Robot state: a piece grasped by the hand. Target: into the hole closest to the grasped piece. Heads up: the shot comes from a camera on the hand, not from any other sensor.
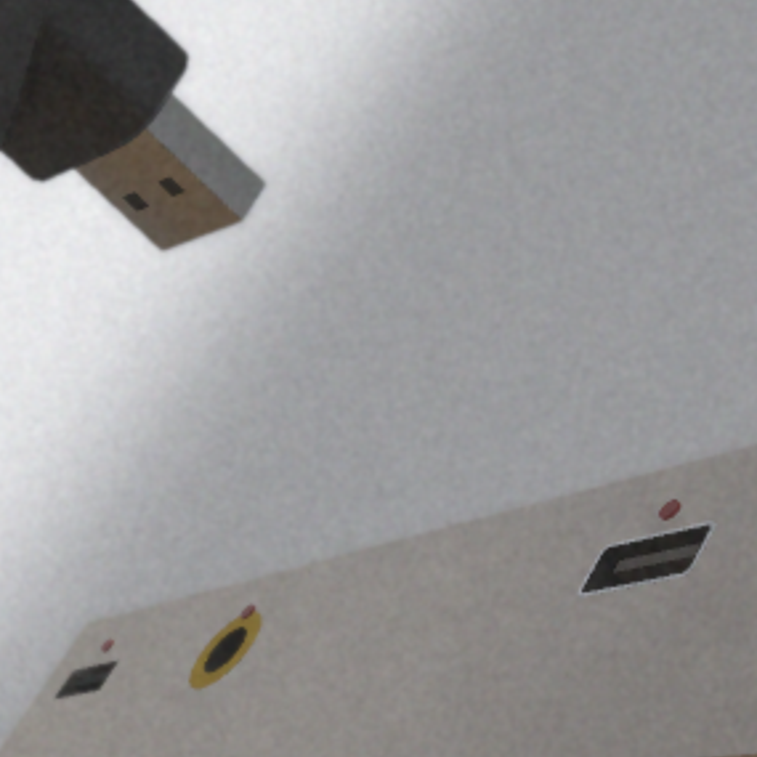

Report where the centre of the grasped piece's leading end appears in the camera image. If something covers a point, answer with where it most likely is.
[214, 220]

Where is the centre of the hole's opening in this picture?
[645, 560]

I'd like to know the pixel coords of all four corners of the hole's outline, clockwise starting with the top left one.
[605, 548], [714, 523], [688, 572], [579, 594]

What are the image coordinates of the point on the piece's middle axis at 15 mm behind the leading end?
[86, 98]

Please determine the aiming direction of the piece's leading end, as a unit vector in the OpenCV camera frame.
[0.73, 0.64, 0.23]

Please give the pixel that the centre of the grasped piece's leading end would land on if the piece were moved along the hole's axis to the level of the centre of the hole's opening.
[587, 572]

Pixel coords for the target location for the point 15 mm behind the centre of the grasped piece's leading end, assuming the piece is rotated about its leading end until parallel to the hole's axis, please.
[84, 96]

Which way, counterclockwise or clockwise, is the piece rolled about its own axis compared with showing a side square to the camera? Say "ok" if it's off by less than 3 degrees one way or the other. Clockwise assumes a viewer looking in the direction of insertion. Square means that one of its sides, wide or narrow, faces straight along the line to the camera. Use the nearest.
Counterclockwise

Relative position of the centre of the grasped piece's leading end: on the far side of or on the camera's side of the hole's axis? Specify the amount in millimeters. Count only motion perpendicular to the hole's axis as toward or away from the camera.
6 mm to the far side

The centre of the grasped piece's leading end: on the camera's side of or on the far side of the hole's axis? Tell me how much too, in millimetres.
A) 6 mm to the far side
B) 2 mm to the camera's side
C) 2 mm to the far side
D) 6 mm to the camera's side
A

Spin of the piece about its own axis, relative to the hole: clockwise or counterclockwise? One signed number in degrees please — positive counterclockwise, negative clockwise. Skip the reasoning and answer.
-1

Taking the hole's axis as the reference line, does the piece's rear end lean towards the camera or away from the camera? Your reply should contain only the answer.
Towards

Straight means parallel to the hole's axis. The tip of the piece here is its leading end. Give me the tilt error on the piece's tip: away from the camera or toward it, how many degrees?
Away from the camera, 6°
